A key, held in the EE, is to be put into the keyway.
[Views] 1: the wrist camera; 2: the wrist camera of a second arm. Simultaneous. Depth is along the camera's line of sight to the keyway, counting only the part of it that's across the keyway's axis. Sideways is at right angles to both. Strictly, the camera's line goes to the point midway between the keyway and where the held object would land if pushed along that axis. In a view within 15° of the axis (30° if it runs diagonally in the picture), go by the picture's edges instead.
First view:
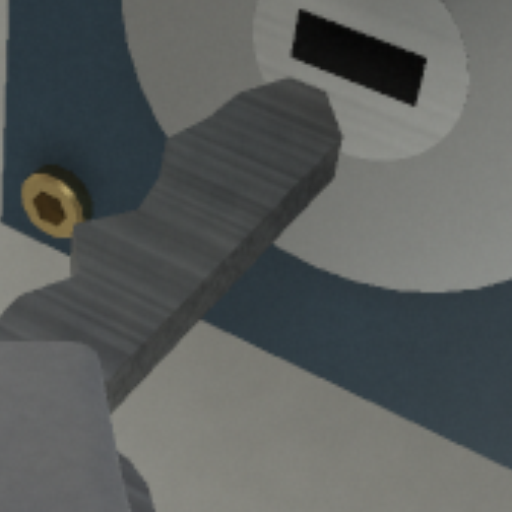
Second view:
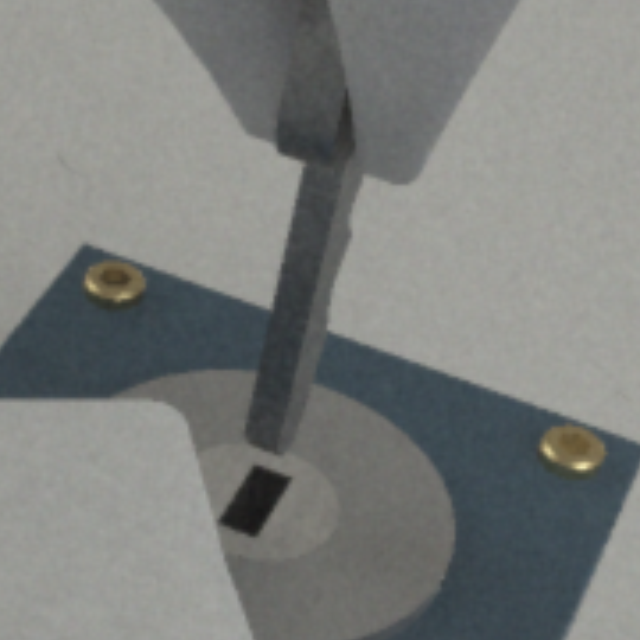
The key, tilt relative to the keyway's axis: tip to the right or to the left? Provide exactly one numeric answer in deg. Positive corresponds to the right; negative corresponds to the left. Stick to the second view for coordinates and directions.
0
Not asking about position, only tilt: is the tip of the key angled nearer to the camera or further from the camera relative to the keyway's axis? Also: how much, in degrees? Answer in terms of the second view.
0°
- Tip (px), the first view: [303, 104]
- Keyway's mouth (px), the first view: [357, 57]
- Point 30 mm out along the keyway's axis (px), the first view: [61, 352]
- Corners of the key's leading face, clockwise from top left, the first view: [289, 76], [326, 91], [317, 132], [282, 117]
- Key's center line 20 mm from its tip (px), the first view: [104, 302]
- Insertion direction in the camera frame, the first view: [0.60, -0.57, 0.56]
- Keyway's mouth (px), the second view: [255, 500]
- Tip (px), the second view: [271, 443]
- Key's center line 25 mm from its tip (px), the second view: [337, 164]
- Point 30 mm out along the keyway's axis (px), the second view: [330, 178]
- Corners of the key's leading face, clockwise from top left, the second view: [260, 428], [293, 441], [282, 457], [249, 445]
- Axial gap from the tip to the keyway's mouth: 6 mm
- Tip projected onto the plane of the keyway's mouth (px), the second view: [258, 500]
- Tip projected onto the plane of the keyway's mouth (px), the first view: [355, 53]
